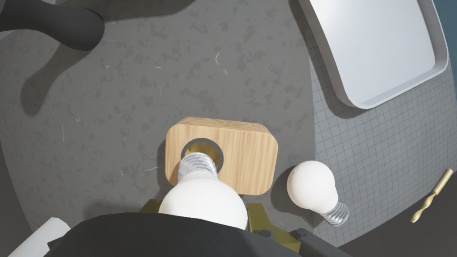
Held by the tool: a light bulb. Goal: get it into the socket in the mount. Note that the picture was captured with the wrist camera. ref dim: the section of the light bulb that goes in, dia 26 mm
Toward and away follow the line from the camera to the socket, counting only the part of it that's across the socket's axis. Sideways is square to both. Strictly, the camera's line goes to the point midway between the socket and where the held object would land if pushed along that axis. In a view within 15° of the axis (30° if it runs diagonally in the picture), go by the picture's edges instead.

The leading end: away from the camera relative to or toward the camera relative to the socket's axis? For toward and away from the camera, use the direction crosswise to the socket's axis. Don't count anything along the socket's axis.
Away
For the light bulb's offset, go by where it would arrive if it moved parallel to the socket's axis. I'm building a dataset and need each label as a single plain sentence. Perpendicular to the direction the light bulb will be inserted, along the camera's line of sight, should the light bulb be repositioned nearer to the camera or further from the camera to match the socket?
It should be repositioned nearer to the camera.
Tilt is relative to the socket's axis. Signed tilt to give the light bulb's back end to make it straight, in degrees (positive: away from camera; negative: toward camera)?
-4°
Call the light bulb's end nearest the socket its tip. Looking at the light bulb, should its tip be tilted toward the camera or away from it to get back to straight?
away
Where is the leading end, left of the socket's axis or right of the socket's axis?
Left
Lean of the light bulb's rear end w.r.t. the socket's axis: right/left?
Right
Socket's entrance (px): (202, 159)
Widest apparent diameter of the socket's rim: 36 px
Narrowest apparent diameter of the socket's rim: 33 px
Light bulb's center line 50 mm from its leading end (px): (202, 216)
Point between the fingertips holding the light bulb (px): (204, 209)
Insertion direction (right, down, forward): [-0.01, -0.20, 0.98]
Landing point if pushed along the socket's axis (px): (198, 162)
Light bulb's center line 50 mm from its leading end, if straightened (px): (182, 204)
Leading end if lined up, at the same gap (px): (200, 164)
